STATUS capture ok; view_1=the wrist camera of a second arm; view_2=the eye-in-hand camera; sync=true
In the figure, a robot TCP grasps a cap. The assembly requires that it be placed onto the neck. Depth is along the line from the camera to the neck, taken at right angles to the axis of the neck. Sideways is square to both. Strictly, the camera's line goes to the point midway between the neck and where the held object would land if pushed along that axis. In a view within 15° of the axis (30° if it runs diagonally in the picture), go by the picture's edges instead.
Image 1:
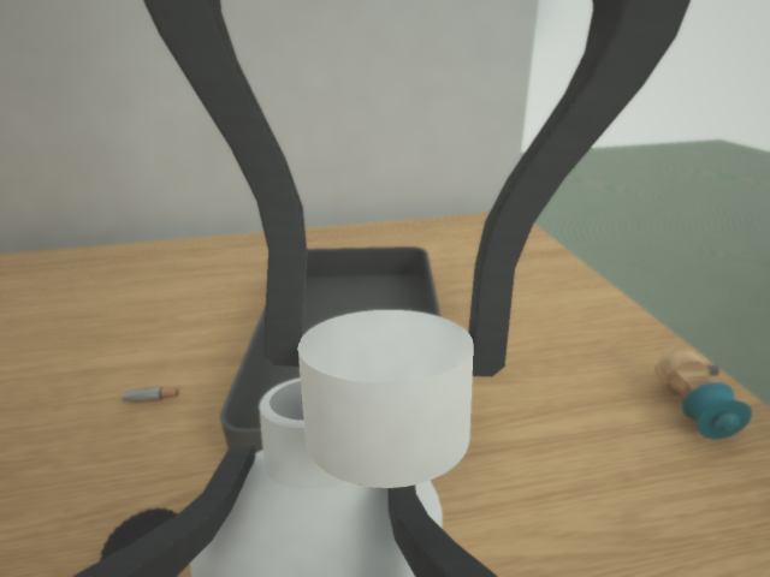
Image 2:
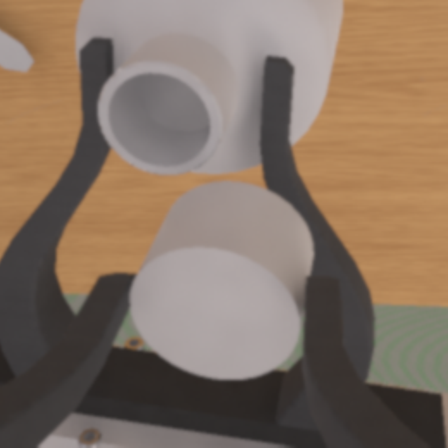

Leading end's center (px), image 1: (387, 432)
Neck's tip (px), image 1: (314, 397)
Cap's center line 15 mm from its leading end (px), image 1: (385, 351)
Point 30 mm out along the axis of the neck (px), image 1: (307, 259)
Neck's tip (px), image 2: (159, 121)
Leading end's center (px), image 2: (237, 243)
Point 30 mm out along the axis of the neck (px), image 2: (88, 223)
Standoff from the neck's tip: 4.3 mm
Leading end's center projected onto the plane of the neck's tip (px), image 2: (242, 228)
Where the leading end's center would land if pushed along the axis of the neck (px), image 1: (387, 454)
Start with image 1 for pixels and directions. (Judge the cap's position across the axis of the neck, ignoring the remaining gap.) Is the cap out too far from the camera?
No
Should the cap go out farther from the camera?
Yes
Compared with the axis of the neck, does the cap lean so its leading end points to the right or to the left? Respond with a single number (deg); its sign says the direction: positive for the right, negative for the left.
1
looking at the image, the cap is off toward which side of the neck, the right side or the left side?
the right side
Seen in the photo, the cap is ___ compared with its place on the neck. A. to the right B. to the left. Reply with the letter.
A
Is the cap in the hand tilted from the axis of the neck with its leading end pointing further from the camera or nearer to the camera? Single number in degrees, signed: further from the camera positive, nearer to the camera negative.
3
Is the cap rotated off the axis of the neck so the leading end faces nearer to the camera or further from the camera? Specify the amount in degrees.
Further, 3°
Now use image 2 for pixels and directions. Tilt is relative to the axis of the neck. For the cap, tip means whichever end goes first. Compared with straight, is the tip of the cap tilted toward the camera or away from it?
The tip is tilted 3° toward the camera.
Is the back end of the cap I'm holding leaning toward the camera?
No.
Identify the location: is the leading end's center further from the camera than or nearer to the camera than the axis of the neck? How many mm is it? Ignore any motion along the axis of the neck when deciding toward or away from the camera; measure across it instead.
Further, 13.5 mm
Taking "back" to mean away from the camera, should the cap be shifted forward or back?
forward
